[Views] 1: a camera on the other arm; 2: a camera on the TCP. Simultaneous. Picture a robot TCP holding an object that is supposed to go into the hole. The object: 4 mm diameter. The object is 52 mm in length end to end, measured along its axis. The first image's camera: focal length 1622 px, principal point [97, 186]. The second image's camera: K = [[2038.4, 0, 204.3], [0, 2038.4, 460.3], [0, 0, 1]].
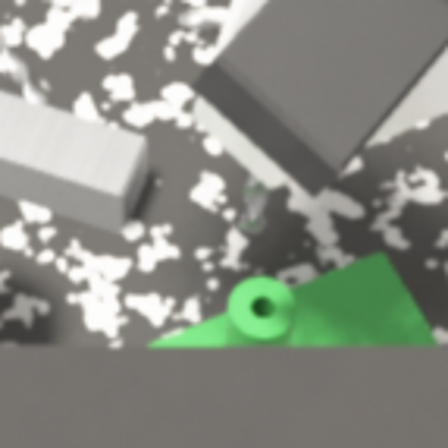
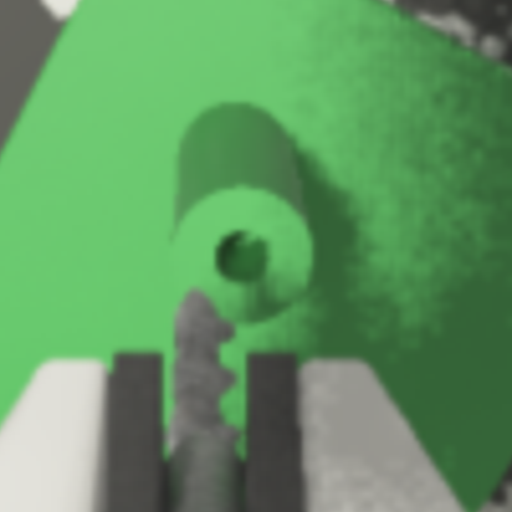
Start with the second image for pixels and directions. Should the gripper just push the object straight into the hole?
Not yet. Shift the object 2.8 mm right and 2.6 mm down in the image. Then guide it straight in.
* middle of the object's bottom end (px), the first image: [250, 227]
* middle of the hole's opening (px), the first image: [262, 307]
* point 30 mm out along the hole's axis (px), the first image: [278, 209]
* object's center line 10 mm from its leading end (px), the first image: [255, 191]
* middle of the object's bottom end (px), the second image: [204, 315]
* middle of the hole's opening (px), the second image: [242, 257]
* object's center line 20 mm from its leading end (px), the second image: [204, 414]
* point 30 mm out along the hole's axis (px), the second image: [250, 374]
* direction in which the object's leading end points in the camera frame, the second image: [0.00, -0.34, 0.94]
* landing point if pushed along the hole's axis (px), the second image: [204, 223]
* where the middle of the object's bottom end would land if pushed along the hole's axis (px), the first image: [239, 310]
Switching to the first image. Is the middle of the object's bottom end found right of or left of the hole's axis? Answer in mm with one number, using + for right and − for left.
-3.7
